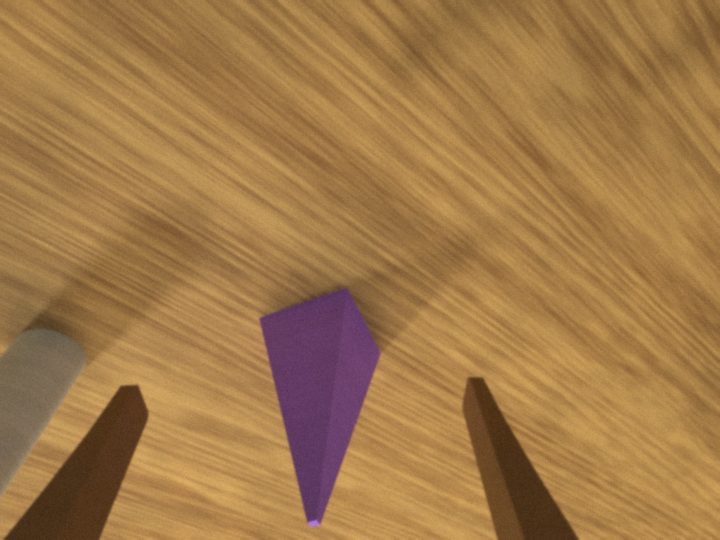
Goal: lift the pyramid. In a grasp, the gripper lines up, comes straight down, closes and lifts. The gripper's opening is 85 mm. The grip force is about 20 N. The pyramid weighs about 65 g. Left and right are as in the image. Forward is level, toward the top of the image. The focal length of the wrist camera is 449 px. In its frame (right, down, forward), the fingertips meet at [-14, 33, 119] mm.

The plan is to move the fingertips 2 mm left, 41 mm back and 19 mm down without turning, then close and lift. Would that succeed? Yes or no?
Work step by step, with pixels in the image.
Open fingertips: [190, 435] and [433, 429]
Their height above the table: 71 mm
Way in: clear.
Between the pads: nothing. They close 5 mm to the side of it.
Answer: No
